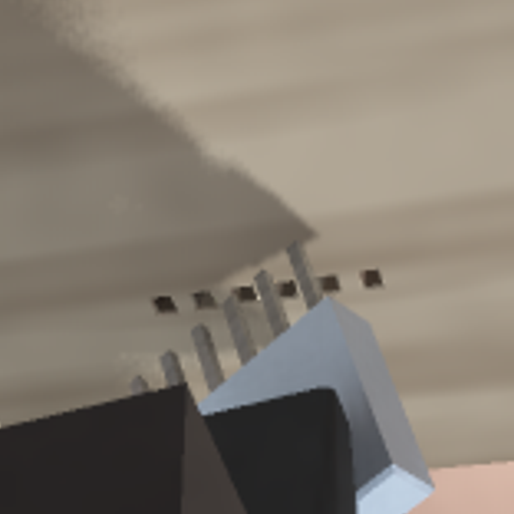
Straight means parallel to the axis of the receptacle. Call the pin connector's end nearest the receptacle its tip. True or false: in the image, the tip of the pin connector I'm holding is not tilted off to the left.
False
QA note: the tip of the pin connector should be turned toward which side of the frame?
Right
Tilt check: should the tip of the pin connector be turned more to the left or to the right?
right
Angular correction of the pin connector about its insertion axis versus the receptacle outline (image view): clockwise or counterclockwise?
clockwise
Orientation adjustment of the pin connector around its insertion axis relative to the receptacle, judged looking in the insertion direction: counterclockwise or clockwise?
clockwise
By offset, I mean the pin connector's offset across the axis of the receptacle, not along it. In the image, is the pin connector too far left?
Yes
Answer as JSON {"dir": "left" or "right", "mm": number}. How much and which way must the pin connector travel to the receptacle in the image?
{"dir": "right", "mm": 2.4}
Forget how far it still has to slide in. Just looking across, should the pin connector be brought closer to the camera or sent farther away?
closer
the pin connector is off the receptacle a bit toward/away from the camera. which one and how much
away, 0.9 mm
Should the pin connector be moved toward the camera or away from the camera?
toward the camera
